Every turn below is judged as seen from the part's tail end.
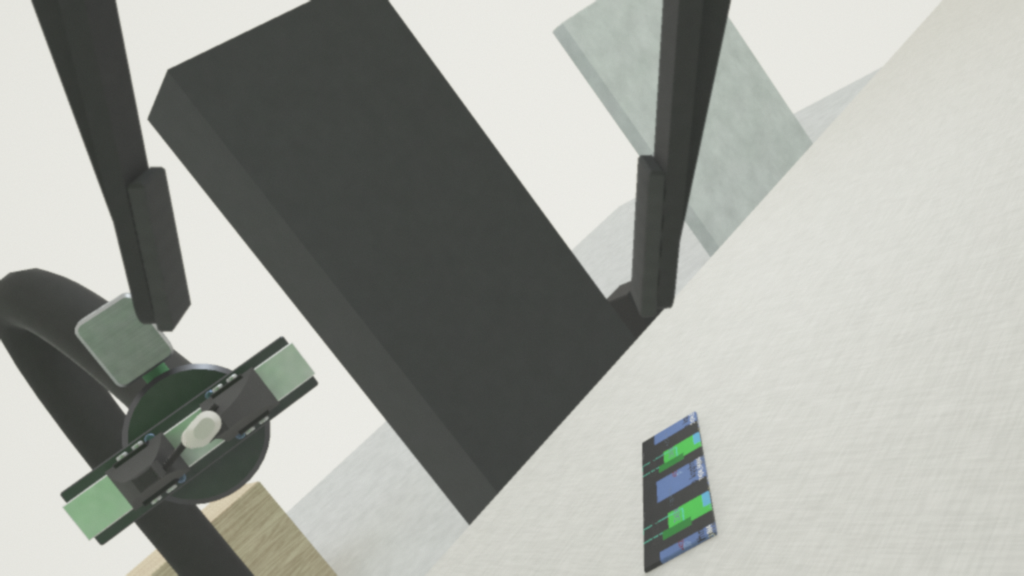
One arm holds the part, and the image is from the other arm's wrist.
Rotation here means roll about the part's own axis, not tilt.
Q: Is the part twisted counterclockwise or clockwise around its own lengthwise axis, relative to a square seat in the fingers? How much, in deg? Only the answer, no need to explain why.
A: 16° clockwise
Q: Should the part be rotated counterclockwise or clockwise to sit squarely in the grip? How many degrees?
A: 16° counterclockwise
